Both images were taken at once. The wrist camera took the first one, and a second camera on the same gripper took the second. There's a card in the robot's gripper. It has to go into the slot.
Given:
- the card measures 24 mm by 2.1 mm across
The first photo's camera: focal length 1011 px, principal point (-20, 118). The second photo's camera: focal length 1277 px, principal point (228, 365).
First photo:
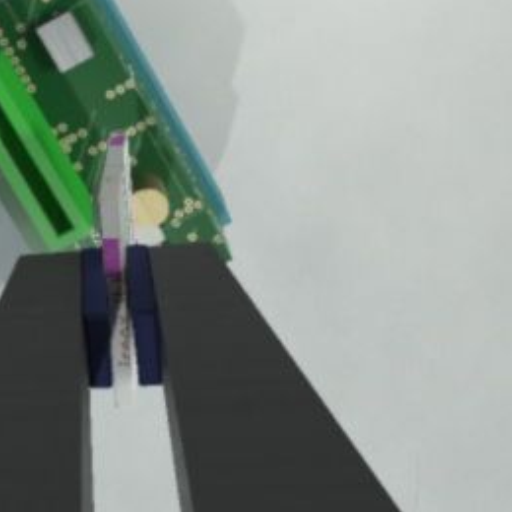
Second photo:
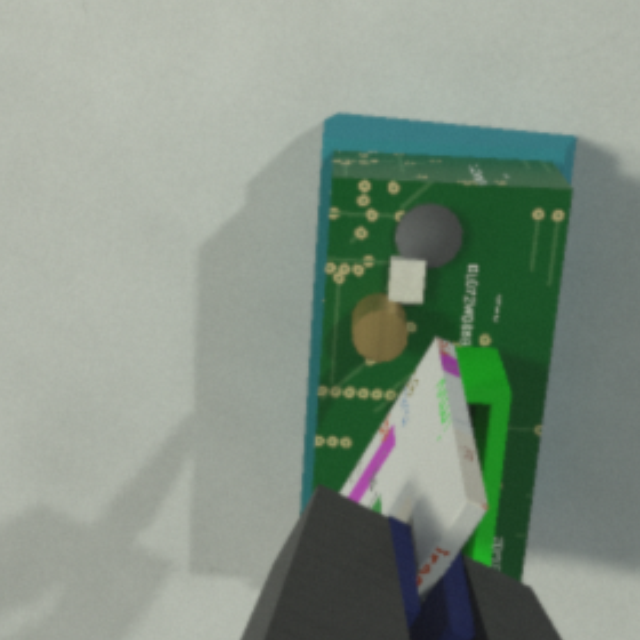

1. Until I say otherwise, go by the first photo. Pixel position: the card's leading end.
(125, 214)
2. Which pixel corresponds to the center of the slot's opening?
(24, 163)
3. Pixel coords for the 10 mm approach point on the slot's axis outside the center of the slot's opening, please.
(19, 188)
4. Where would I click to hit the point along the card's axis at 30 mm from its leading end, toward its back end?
(117, 300)
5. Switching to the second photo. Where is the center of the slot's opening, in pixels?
(468, 502)
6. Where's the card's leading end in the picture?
(389, 429)
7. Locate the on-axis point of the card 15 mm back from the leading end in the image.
(396, 503)
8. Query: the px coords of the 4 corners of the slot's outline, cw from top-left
(467, 403), (491, 405), (469, 596), (446, 594)
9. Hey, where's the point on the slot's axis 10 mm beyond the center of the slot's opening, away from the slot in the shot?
(476, 544)
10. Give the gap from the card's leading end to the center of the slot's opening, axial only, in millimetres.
6.6 mm
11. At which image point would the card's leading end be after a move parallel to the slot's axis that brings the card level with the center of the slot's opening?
(387, 406)
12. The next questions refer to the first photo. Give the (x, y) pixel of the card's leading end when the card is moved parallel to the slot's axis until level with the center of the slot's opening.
(124, 196)
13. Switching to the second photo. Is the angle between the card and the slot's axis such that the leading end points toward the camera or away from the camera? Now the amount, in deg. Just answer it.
Toward, 6°
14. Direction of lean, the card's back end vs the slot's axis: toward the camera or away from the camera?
Away
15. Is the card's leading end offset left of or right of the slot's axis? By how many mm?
Left, 7.5 mm
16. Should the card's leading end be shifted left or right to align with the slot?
Right
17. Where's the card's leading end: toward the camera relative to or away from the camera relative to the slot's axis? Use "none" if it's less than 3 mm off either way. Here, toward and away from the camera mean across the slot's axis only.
Toward
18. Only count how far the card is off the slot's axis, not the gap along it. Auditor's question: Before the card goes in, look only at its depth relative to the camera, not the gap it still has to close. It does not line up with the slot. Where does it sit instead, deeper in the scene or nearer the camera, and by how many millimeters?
Nearer the camera, 13.3 mm
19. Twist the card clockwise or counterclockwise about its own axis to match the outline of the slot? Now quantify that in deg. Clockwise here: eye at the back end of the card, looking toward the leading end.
Counterclockwise, 24°
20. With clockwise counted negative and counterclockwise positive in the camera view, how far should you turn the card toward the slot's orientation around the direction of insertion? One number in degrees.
+24°
